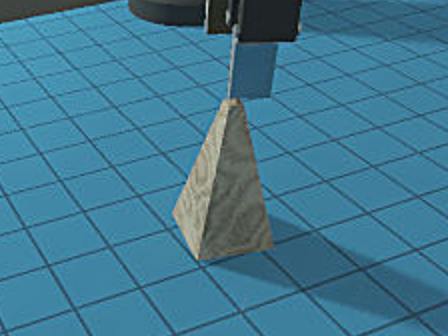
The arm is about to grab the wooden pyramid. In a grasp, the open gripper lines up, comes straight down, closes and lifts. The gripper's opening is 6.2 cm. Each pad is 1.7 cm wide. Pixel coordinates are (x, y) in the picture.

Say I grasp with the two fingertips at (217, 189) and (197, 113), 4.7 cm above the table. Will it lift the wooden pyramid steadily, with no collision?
Yes.
